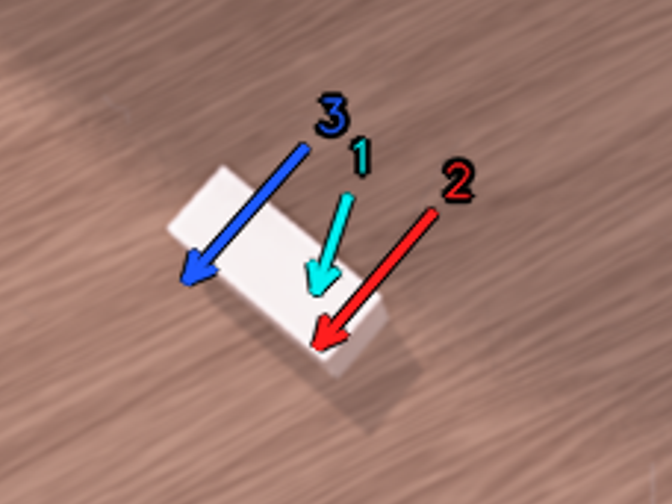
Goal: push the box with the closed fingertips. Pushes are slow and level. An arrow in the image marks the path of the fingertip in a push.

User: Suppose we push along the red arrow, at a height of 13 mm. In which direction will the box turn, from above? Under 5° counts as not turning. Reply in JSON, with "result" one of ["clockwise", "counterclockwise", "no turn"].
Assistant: {"result": "clockwise"}
